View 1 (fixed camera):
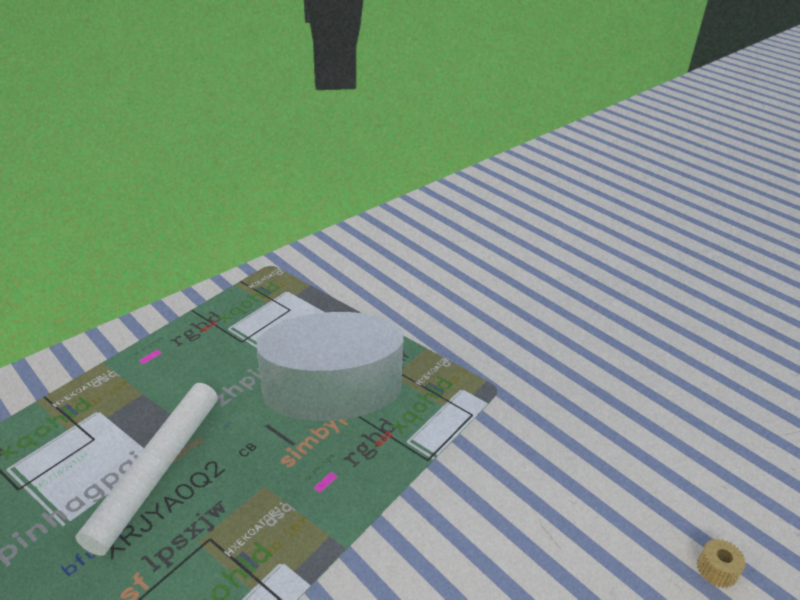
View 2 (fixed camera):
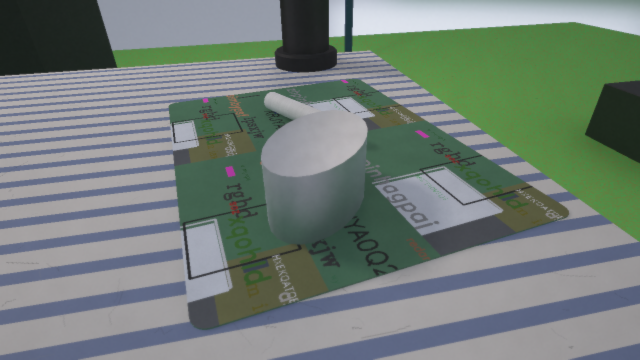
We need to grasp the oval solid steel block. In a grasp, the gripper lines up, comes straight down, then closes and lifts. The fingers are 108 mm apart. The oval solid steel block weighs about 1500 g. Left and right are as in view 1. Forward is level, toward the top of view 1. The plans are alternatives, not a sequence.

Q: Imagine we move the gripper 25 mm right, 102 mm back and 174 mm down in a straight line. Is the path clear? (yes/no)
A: yes

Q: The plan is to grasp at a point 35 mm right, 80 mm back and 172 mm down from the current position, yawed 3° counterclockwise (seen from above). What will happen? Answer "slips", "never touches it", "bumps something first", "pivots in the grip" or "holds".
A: slips

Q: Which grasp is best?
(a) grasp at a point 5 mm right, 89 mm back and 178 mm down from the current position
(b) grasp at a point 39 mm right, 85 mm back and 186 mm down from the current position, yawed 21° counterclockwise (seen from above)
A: (a)

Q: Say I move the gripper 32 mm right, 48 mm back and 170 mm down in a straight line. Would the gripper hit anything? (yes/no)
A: yes

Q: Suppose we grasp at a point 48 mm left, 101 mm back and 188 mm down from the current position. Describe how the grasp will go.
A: It slips out as the fingers close.

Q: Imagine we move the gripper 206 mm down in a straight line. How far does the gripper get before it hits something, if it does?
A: About 156 mm
